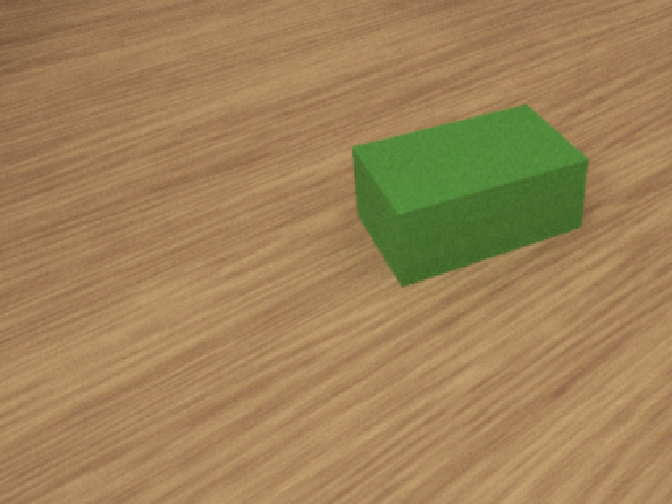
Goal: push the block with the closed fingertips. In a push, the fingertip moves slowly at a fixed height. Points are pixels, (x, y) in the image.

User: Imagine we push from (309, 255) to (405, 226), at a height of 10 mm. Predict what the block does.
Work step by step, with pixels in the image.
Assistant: In the image, it goes mostly right.
The center of mass is at (469, 188). Projected to the push's height, it's at (468, 207).
The push's line passes through the center of mass.
Pushing right, through the center of mass, slides it with almost no turn.
Answer: It slides along with almost no turn.
